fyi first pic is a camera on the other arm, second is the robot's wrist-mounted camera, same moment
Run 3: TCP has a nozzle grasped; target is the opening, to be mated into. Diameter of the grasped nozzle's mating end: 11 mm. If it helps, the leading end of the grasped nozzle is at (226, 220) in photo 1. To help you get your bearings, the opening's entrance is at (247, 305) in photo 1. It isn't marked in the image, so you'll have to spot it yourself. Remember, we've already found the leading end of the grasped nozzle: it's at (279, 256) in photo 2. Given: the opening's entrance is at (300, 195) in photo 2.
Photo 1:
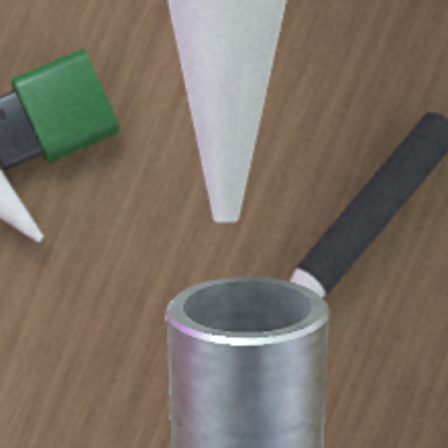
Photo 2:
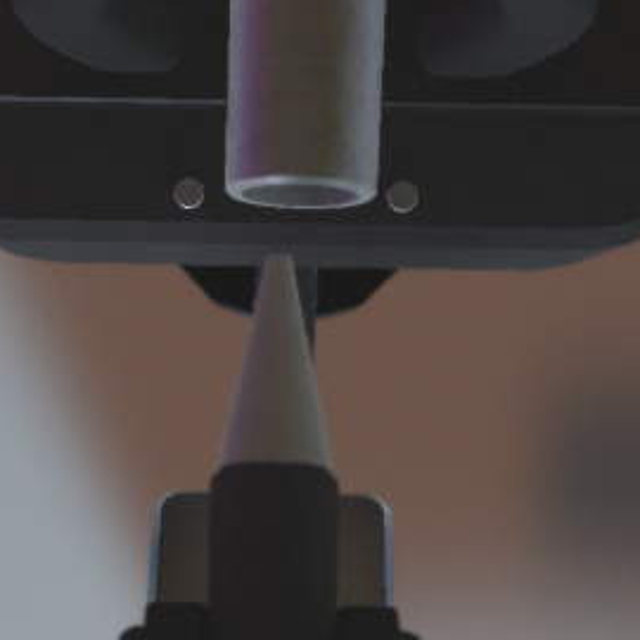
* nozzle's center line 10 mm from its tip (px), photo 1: (226, 97)
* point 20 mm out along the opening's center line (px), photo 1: (247, 64)
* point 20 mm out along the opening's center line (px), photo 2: (292, 407)
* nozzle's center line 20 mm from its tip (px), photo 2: (274, 468)
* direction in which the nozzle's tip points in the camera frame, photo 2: [0.02, -1.00, 0.04]
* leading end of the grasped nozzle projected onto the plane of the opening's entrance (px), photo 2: (281, 187)
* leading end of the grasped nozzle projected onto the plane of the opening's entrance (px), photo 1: (226, 288)
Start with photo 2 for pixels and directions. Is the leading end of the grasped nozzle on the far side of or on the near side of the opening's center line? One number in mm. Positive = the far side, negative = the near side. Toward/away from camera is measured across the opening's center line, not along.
-4
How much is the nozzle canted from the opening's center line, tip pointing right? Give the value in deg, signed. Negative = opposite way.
-1
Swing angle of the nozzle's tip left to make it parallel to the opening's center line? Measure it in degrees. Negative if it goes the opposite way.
-1
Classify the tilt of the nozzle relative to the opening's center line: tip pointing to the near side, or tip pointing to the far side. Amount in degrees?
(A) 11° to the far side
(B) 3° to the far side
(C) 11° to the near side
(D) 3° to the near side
A
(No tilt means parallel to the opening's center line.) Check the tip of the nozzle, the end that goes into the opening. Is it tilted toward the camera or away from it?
Away from it
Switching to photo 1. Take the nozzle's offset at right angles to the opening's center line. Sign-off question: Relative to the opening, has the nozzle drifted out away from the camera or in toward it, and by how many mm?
Out away from the camera, 4 mm
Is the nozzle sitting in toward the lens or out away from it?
out
